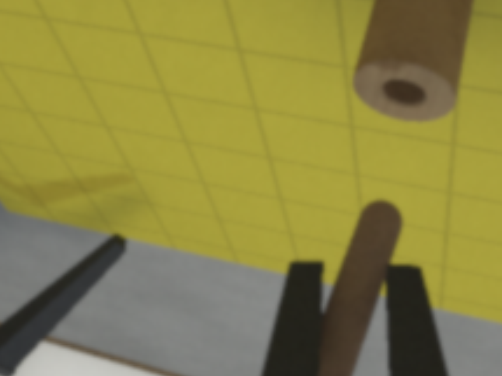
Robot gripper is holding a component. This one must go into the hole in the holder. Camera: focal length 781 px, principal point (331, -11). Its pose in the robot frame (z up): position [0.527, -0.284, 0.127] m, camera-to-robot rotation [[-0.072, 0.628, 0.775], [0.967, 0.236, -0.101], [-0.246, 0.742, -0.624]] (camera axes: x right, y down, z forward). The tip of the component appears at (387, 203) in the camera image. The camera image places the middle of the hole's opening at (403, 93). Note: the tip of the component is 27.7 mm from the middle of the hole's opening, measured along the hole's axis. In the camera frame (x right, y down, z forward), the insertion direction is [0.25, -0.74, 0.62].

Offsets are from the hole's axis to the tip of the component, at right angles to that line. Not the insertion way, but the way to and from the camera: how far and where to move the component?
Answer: 4.0 mm farther from the camera
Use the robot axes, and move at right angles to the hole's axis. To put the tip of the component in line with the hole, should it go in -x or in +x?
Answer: +x
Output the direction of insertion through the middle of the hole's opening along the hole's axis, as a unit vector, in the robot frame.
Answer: [0.00, 0.00, -1.00]
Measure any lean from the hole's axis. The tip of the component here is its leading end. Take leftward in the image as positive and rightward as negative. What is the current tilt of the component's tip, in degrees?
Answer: -6.7°
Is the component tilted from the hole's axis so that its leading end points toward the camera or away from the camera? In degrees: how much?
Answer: 0.1° away
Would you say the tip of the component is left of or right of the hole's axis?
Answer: right
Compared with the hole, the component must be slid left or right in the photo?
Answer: Left
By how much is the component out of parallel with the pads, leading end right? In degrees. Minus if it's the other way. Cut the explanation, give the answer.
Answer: +18.8
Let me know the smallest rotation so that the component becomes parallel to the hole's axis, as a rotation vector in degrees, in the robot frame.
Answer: [-7, 0, 0]
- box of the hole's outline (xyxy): [381, 80, 424, 106]
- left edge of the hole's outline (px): (381, 88)
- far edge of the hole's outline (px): (400, 104)
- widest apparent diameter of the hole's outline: 44 px
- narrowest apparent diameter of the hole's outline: 23 px
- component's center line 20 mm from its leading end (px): (352, 302)
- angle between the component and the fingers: 32.2°
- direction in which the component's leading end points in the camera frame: [0.36, -0.71, 0.61]
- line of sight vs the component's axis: 65.1°
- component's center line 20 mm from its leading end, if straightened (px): (364, 307)
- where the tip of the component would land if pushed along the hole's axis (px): (413, 85)
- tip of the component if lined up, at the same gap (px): (376, 209)
